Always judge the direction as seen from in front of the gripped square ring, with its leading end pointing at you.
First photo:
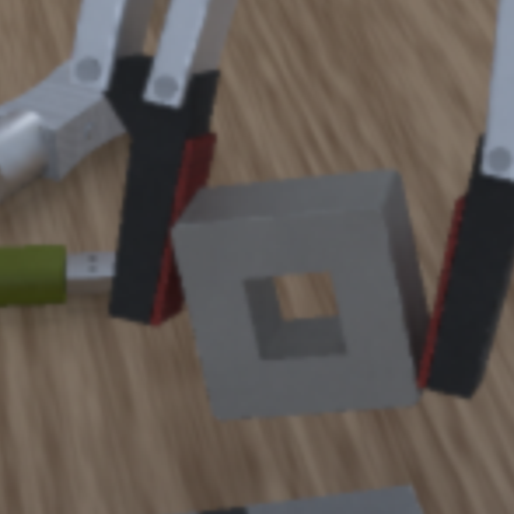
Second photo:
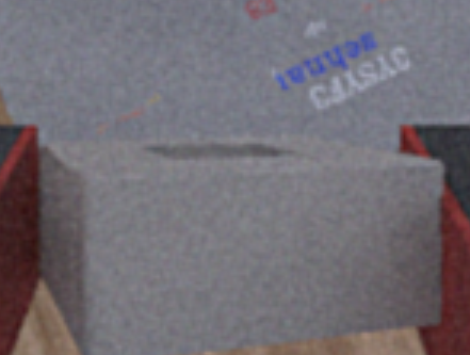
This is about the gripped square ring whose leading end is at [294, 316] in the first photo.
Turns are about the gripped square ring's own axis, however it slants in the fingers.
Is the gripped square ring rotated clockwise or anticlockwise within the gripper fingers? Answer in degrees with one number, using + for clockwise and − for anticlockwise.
-19.3
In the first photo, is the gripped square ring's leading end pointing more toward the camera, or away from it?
toward
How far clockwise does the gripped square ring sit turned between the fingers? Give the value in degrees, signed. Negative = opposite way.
-19.3
